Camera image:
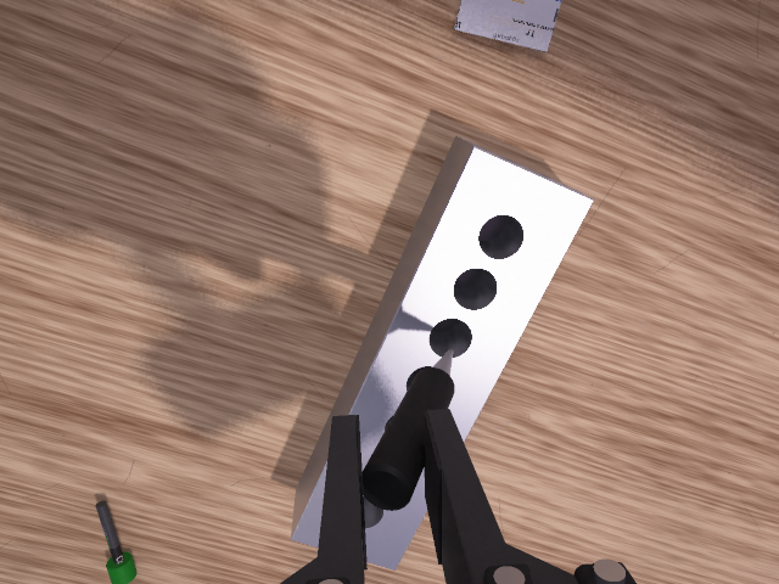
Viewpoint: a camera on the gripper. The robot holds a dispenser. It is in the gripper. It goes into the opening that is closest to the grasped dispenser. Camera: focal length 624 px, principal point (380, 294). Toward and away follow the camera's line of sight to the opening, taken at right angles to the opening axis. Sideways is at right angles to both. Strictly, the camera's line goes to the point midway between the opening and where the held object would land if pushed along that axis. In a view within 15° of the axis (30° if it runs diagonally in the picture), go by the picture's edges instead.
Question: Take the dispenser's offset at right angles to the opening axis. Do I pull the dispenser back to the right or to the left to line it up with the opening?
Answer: right
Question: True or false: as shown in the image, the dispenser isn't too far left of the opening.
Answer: False
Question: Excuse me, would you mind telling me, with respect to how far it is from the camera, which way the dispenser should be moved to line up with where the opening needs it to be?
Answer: Farther from the camera
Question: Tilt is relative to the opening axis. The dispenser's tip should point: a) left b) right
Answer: a
